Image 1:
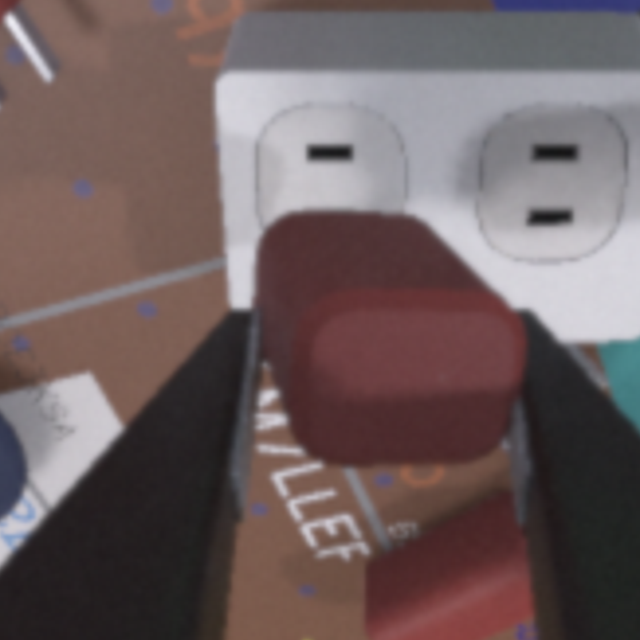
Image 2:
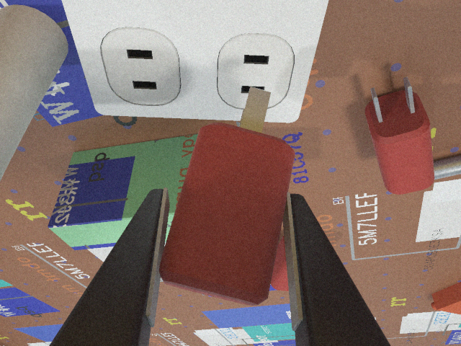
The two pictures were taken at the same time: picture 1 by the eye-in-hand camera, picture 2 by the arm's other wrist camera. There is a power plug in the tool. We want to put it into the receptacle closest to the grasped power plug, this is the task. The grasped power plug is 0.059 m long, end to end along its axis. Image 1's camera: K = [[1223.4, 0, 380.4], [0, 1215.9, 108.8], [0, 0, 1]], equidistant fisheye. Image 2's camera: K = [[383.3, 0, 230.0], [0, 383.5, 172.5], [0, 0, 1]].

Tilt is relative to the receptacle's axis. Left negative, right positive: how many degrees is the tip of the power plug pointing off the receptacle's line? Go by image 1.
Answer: -10°
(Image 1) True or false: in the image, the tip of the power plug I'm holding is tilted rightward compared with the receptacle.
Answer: False
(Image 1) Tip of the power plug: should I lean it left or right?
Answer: Right.
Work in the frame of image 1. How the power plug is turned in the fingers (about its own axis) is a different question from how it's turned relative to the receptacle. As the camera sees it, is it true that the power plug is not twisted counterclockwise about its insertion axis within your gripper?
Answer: Yes
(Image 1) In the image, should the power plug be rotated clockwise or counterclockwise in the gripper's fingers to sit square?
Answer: counterclockwise
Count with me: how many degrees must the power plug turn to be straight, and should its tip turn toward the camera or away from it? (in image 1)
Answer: 18 degrees, toward the camera.
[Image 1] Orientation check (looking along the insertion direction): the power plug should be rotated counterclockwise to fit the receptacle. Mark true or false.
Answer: True
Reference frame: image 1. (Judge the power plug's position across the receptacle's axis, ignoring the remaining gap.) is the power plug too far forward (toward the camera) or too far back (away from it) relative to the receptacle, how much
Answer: too far back, 3.1 mm
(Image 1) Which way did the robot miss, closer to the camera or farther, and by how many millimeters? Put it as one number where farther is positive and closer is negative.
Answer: +3.1 mm
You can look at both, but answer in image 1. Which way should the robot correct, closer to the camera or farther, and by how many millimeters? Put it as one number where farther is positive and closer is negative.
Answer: -3.1 mm
